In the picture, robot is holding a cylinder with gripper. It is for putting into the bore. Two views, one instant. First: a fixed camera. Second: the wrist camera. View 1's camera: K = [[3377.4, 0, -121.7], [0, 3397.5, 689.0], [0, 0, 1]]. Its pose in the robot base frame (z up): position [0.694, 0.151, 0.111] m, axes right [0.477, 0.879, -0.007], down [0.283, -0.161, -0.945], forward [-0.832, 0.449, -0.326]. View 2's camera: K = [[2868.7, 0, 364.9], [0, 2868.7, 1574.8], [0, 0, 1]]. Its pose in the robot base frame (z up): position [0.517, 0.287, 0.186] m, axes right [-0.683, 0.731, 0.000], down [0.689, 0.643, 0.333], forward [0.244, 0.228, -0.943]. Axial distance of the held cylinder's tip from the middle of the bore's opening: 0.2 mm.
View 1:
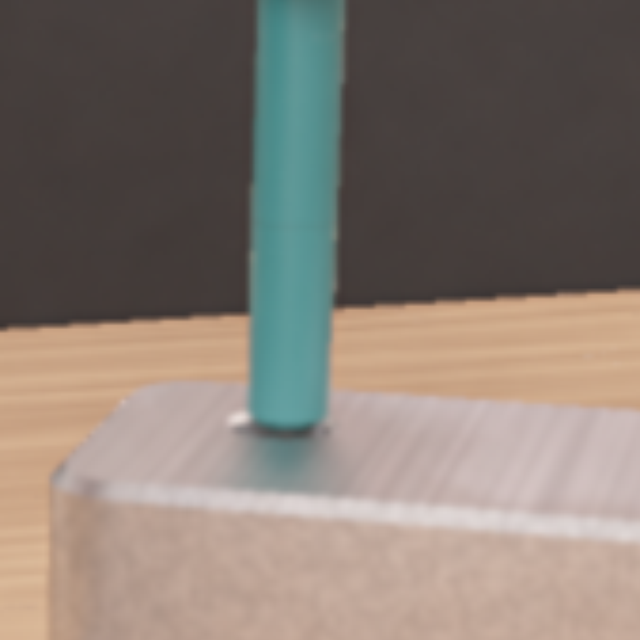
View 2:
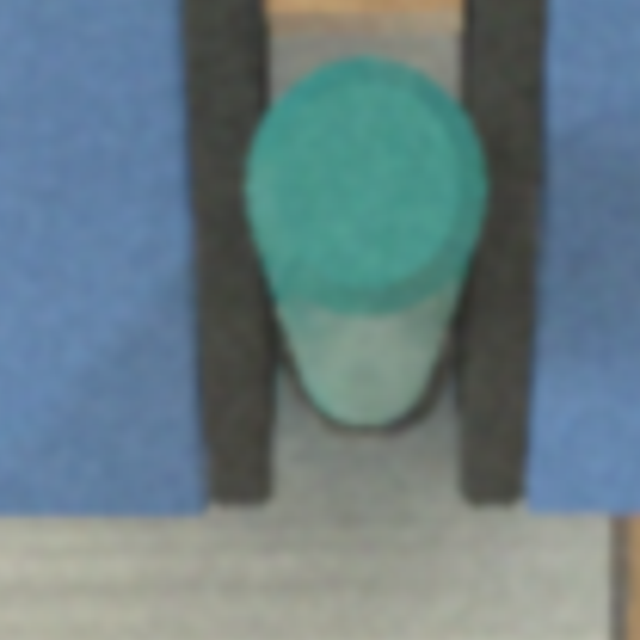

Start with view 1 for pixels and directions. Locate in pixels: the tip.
(287, 422)
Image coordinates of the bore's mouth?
(281, 424)
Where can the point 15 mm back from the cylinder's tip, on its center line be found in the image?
(294, 203)
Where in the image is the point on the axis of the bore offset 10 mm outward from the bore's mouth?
(286, 279)
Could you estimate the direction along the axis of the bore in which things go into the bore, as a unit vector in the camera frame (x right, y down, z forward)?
[0.01, 0.95, 0.33]
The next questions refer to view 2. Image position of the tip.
(365, 355)
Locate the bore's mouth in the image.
(366, 345)
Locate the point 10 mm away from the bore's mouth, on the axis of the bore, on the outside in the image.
(366, 327)
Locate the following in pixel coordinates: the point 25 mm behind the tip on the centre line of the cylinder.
(365, 306)
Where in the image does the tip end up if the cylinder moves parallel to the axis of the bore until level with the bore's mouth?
(365, 355)
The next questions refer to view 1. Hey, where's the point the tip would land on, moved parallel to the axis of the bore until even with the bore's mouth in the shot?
(287, 425)
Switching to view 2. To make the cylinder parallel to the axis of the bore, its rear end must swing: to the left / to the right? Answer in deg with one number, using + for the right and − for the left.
0
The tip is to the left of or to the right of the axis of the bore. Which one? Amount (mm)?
Left, 0.1 mm
